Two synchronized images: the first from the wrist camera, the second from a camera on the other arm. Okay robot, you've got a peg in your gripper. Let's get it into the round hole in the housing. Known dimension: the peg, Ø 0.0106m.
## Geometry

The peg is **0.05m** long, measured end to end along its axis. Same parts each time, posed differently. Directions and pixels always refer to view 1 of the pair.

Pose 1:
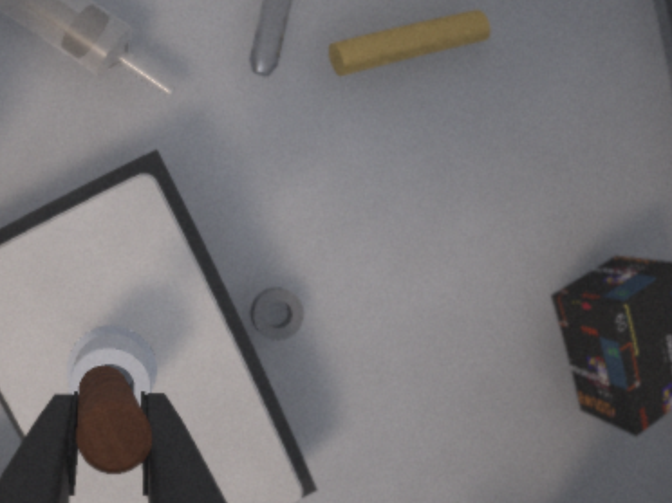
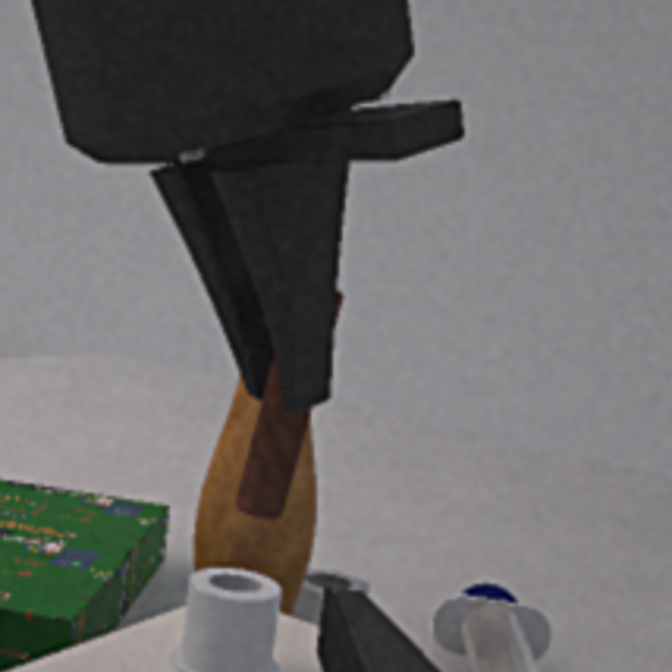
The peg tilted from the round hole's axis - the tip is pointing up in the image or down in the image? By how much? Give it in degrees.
6.3° down
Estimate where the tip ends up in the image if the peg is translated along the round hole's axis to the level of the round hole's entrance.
(105, 373)

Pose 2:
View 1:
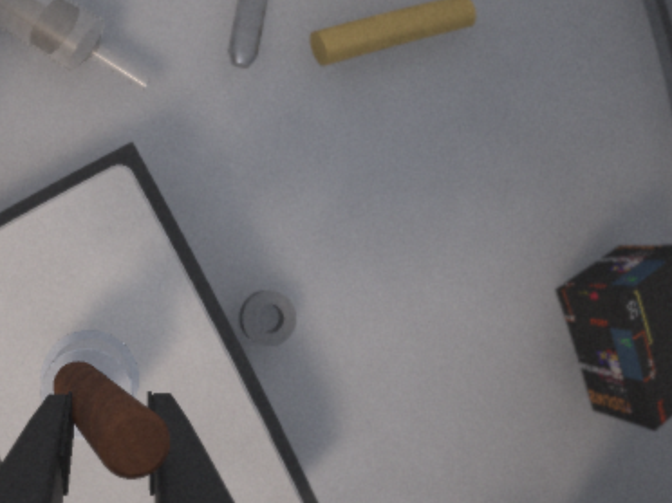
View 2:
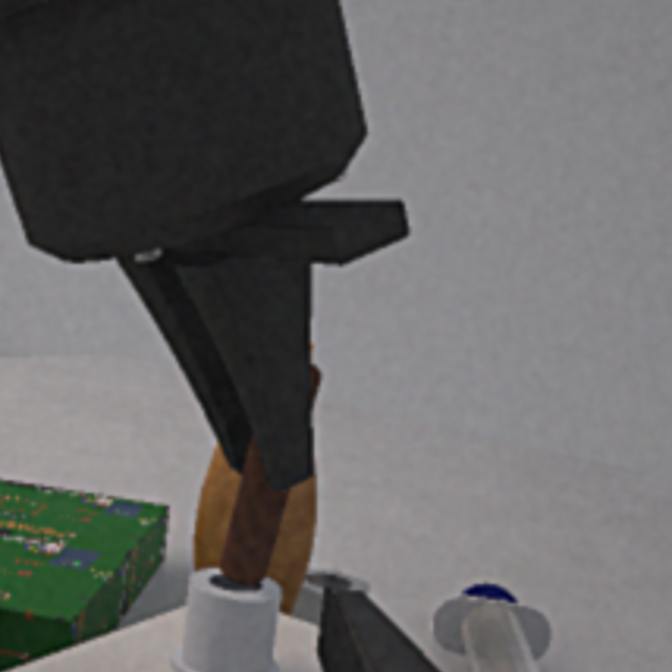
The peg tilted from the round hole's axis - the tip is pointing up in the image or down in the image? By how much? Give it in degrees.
0.1° down
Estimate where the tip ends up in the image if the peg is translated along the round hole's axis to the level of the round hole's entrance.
(77, 384)

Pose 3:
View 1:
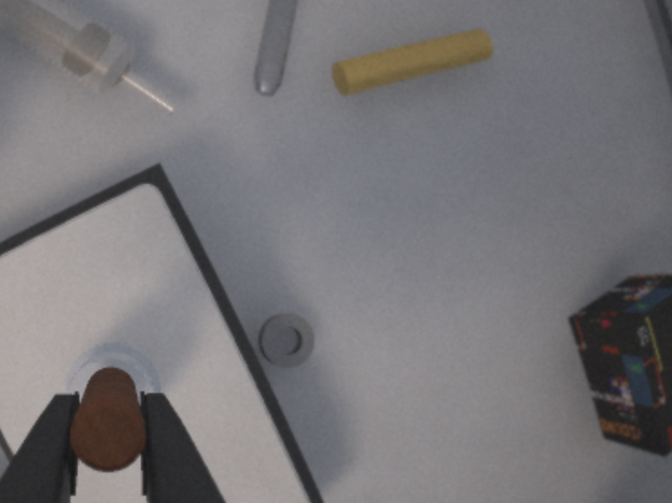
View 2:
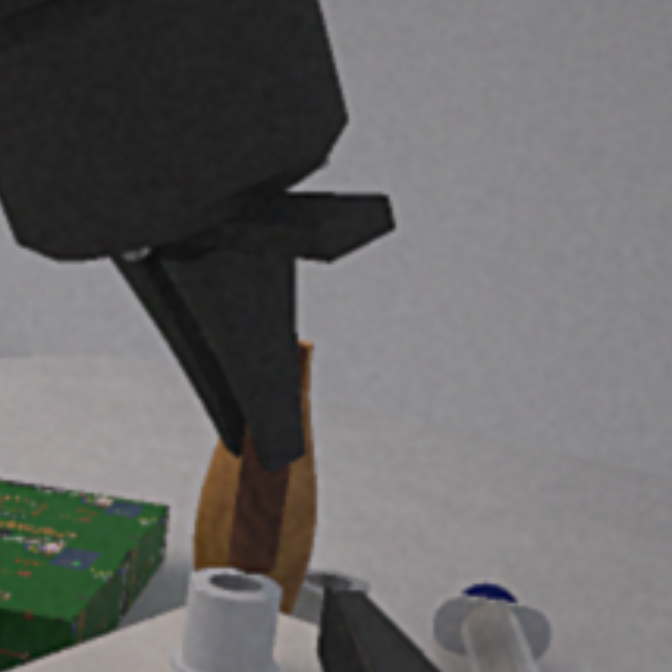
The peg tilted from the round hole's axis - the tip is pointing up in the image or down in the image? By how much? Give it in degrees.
0.1° down
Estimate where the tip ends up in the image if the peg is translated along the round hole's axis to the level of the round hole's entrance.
(111, 389)

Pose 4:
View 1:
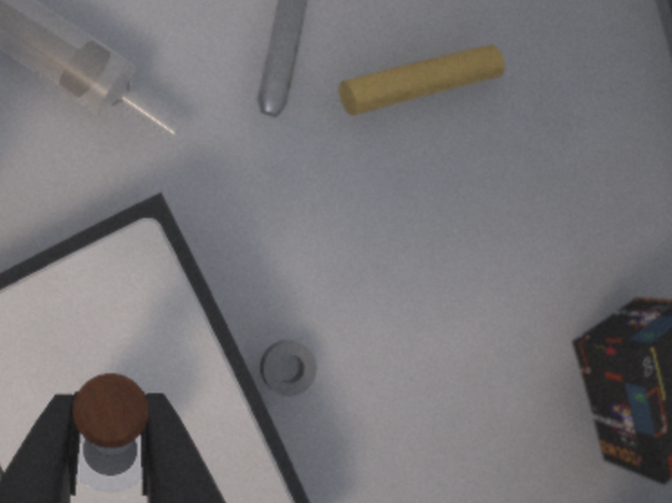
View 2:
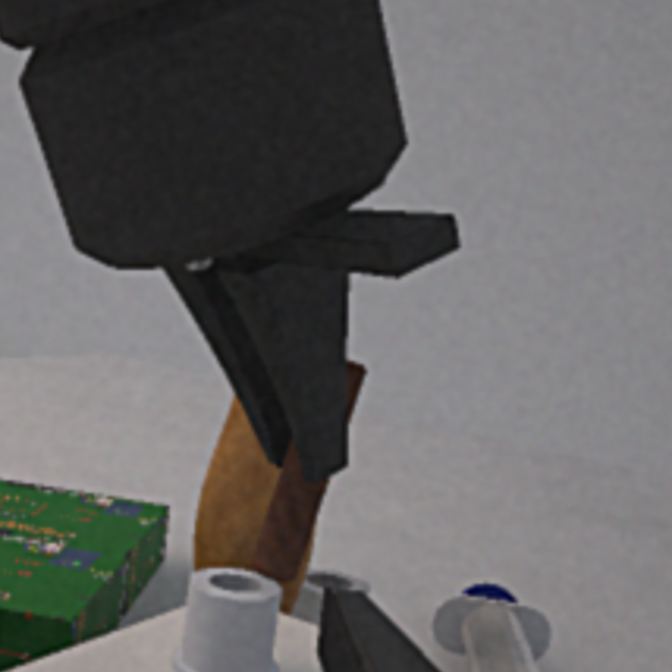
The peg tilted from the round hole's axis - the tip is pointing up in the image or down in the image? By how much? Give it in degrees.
11.0° down
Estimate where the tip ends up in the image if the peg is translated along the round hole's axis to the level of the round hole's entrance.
(108, 408)

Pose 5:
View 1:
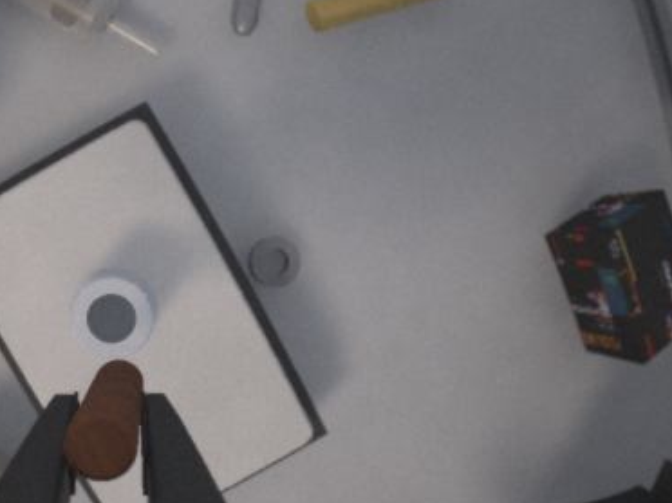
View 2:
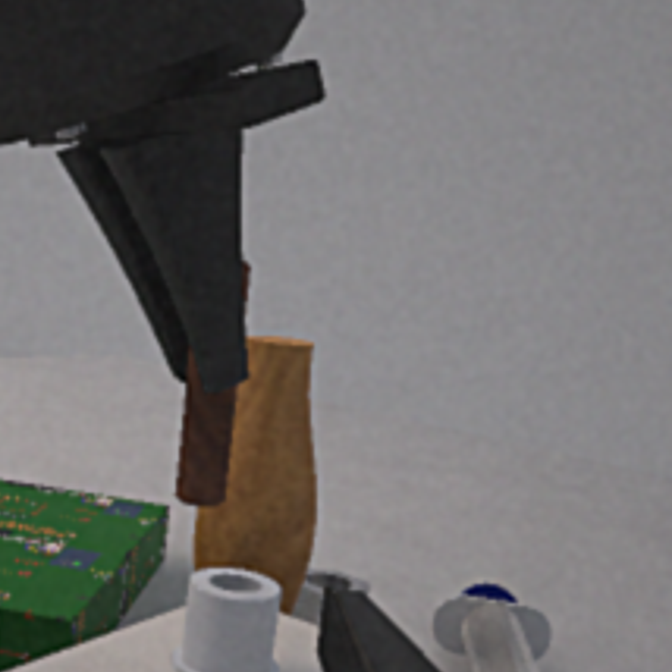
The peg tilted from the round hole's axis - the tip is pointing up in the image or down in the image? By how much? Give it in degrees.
0.3° down
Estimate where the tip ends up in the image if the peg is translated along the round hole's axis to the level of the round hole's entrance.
(120, 368)
